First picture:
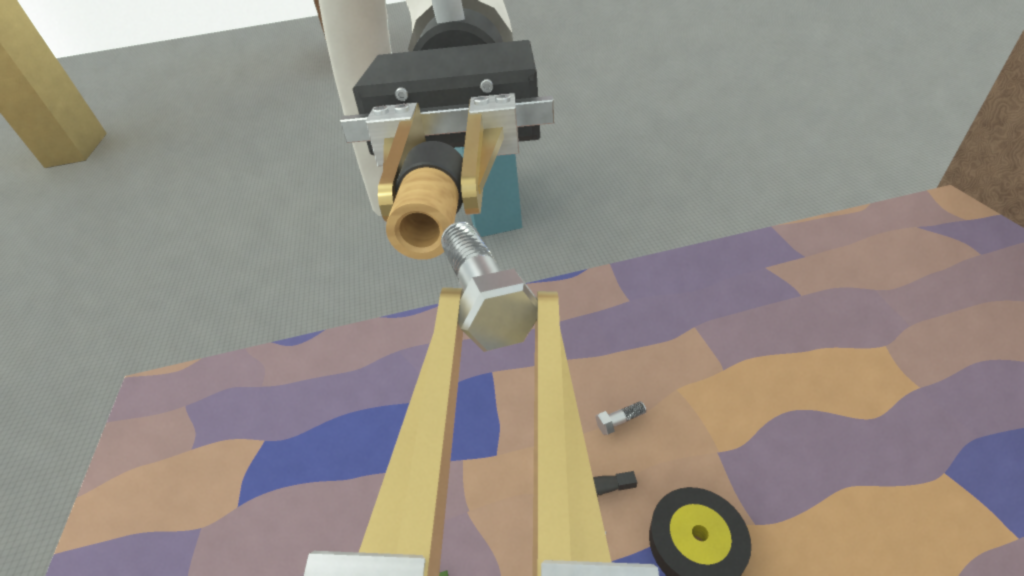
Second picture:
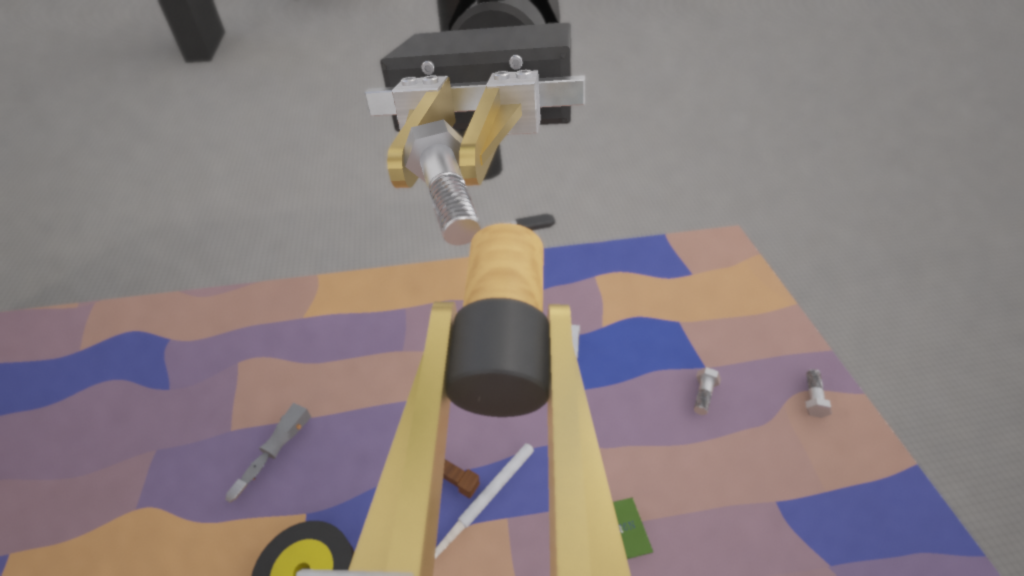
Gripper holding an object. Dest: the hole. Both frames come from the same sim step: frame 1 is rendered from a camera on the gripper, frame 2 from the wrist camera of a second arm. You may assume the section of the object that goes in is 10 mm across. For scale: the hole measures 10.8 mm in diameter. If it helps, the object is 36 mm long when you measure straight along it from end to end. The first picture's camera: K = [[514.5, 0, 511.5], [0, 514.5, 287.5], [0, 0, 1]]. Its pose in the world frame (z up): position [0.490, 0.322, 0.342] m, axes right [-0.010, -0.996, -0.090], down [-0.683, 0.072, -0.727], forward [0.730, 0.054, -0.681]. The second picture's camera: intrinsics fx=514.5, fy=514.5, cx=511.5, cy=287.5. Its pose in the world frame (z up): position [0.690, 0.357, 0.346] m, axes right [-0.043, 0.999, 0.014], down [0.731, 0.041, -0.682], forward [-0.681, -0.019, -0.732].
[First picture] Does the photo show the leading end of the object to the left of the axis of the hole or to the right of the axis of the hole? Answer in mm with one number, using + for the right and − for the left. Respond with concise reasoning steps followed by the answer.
Tip at [459, 238], hole at [419, 232]
Gap along the axis ≈ 4.7 mm
Pushed straight in, it lands at [460, 228]
Its miss has a component of 39.9 px to the right
Scale that way ≈ 3.83 px/mm
Offset = 39.9 / 3.83 = 10.4 mm
Answer: 10.4

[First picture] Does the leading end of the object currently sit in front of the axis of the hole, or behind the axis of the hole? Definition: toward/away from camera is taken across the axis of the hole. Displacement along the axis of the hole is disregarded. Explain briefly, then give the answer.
The first picture: tip at [459, 238], hole at [419, 232]
The second picture: tip at [462, 232], hole at [506, 249]
Let g be the gap along the axis, d the offset away from the first picture's camera, and s the offset to the right in the first picture
s ≈ 10.4 mm
In the first picture it looks -1.4 mm out along the axis: 0.54 g + 0.84 d - 0.06 s = -1.4
In the second picture it looks 3.3 mm out along the axis: 0.75 g - 0.61 d - 0.26 s = 3.3
Solving: g = 4.8 mm, d = -4.0 mm
Answer: in front

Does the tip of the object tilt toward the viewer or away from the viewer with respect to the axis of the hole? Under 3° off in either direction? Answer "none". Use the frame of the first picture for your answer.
away
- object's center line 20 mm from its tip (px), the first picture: [482, 279]
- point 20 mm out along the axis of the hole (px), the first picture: [406, 277]
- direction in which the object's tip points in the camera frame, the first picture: [-0.34, -0.55, 0.77]
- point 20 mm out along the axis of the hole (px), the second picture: [510, 192]
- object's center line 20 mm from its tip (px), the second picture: [444, 180]
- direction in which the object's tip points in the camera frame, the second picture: [0.29, 0.76, -0.58]
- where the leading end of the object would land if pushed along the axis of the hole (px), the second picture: [460, 246]

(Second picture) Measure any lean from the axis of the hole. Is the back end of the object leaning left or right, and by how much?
Left, 20°

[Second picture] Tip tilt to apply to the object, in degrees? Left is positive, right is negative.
+20°
